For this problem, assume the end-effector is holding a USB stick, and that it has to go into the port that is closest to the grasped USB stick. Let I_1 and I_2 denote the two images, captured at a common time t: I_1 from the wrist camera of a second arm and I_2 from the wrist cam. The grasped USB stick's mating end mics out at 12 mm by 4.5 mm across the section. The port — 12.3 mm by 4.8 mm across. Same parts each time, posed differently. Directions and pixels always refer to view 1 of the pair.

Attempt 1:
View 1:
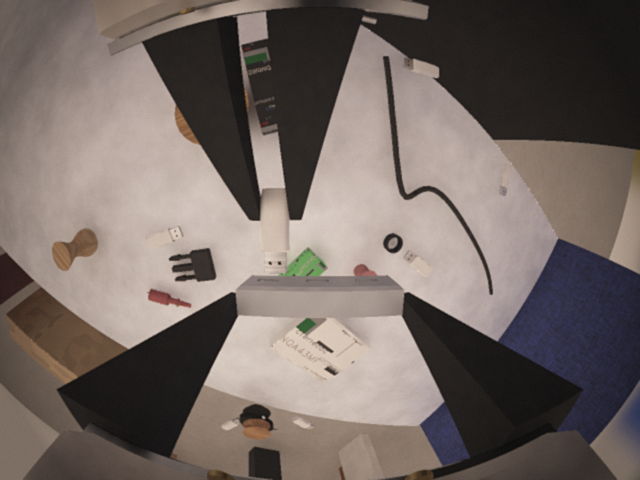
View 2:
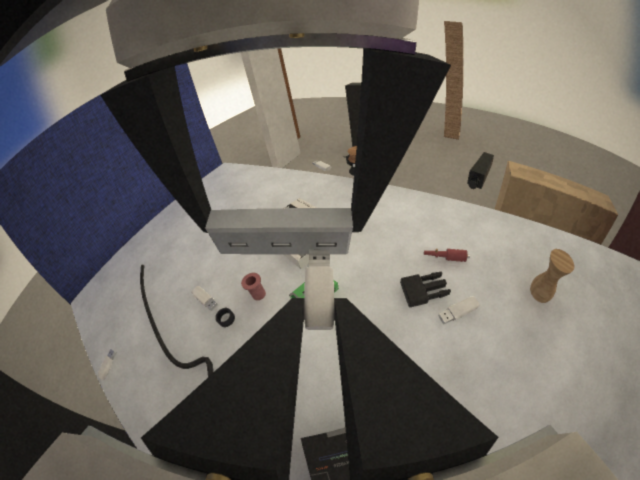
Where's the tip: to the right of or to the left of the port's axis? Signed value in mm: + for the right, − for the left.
4
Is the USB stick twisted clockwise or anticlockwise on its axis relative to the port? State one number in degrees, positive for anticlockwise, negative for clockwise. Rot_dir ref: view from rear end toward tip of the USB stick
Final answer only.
-2
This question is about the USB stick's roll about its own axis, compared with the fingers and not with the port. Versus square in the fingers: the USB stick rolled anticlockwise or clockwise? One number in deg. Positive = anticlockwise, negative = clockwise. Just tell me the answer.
-2
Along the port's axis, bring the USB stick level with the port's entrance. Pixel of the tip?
(276, 280)

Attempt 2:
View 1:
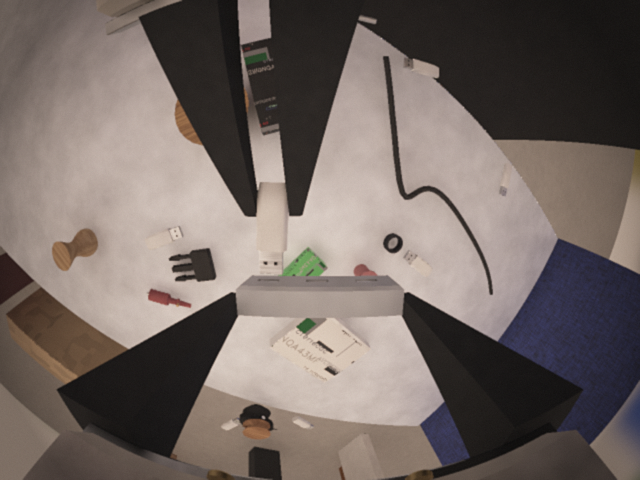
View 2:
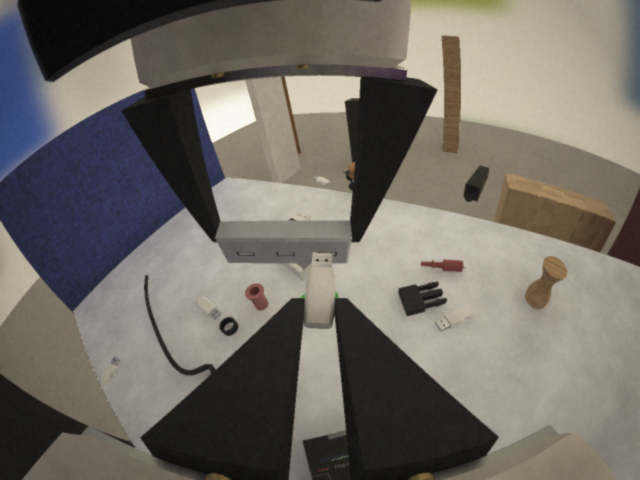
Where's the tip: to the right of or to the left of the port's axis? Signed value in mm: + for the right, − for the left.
2
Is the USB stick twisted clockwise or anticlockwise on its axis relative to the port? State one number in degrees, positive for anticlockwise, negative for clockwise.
0
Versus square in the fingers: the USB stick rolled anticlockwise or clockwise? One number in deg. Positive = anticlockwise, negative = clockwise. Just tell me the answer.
0
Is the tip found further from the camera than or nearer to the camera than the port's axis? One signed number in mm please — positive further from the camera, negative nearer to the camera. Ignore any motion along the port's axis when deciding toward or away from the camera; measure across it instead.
-9
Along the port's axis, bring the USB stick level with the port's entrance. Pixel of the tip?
(271, 283)

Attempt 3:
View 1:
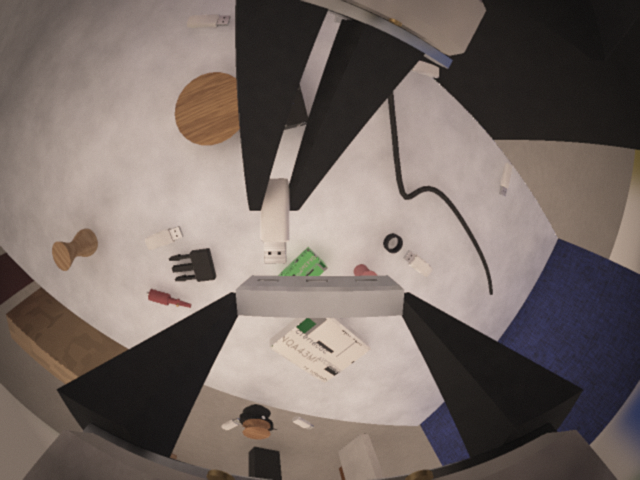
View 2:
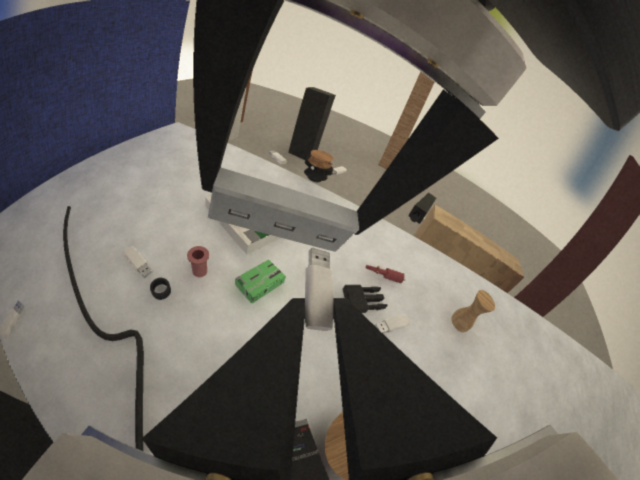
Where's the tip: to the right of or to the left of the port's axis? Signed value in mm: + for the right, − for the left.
4
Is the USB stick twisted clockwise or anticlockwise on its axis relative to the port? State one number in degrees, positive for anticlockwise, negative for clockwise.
-3
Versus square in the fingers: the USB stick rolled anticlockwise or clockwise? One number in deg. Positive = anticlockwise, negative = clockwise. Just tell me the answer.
-29
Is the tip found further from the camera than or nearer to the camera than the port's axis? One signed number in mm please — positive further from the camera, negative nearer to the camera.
1
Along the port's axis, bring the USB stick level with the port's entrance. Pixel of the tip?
(276, 279)

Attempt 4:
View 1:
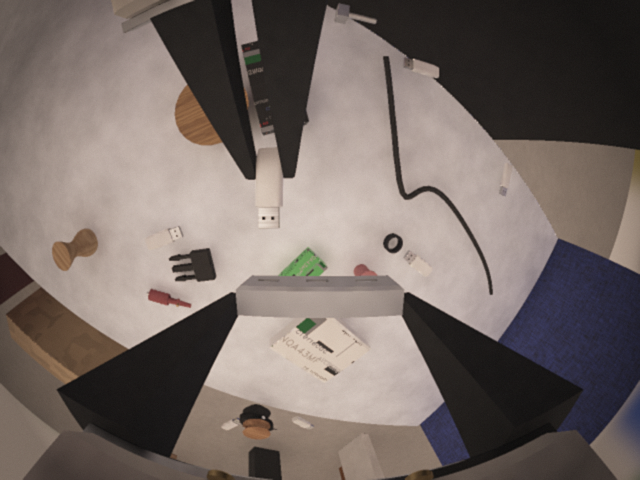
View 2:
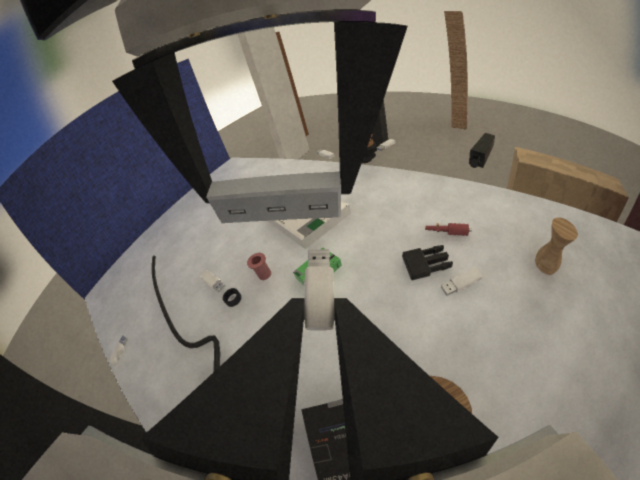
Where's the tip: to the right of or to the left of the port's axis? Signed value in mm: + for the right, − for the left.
1
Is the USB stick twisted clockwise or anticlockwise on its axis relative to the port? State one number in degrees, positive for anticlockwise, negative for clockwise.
-2
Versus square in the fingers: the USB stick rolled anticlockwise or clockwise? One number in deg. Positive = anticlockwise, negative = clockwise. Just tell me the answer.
2
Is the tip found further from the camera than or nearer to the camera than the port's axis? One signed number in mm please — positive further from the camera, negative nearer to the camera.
6
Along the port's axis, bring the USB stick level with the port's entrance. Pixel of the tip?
(270, 277)

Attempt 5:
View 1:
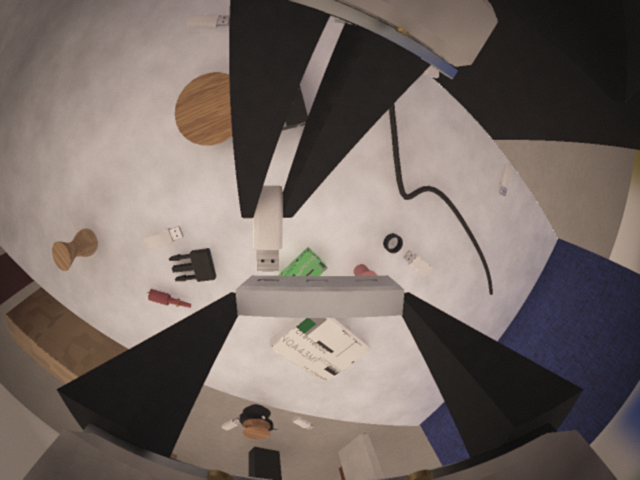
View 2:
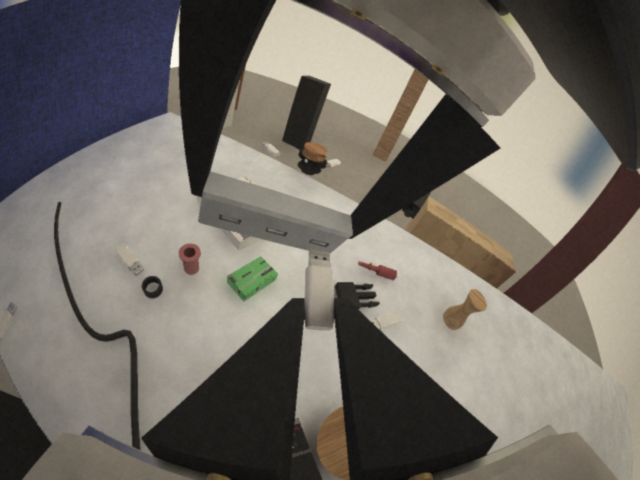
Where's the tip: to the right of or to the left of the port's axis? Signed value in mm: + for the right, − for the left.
0
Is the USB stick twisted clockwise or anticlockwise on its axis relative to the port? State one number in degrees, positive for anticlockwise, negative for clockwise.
10
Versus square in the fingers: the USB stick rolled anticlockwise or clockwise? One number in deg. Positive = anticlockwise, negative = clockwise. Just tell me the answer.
-18
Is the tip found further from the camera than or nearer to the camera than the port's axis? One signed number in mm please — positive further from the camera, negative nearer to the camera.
0
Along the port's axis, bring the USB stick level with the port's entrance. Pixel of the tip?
(268, 280)
